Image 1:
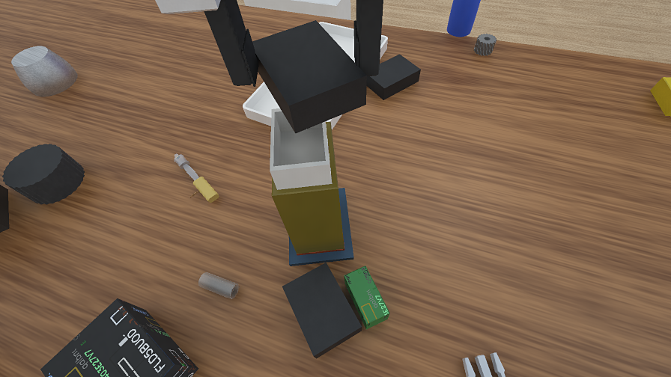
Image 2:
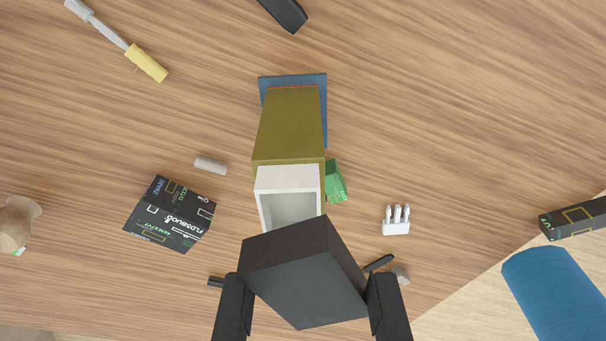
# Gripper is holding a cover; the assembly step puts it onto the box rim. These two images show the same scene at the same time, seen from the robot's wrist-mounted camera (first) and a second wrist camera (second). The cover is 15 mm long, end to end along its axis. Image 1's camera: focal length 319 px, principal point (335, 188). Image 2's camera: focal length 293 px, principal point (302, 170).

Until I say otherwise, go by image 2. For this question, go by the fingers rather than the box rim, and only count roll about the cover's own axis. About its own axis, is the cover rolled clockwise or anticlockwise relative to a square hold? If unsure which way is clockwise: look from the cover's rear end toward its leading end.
anticlockwise
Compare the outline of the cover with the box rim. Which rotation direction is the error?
Counterclockwise
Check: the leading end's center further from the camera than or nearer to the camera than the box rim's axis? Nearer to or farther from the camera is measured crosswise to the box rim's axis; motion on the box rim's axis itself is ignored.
nearer
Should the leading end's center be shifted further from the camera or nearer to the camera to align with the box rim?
further
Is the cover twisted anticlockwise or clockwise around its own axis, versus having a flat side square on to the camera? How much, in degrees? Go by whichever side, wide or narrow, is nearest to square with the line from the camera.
anticlockwise, 24 deg
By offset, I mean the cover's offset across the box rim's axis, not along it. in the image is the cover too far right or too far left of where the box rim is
too far right
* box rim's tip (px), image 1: (298, 134)
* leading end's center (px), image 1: (308, 87)
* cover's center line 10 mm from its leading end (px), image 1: (305, 68)
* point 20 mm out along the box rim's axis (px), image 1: (291, 105)
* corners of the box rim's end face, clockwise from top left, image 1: (271, 109), (323, 103), (329, 164), (269, 171)
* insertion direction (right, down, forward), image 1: [0.06, 0.55, 0.83]
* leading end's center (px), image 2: (309, 260)
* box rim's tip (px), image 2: (290, 221)
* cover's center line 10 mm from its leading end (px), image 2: (310, 284)
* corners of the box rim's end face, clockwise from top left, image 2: (253, 190), (320, 187), (321, 247), (267, 248)
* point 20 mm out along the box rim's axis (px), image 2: (289, 257)
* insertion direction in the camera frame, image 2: [0.00, -0.64, 0.77]
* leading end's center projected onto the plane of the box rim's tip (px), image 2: (308, 213)
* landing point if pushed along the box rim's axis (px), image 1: (315, 126)
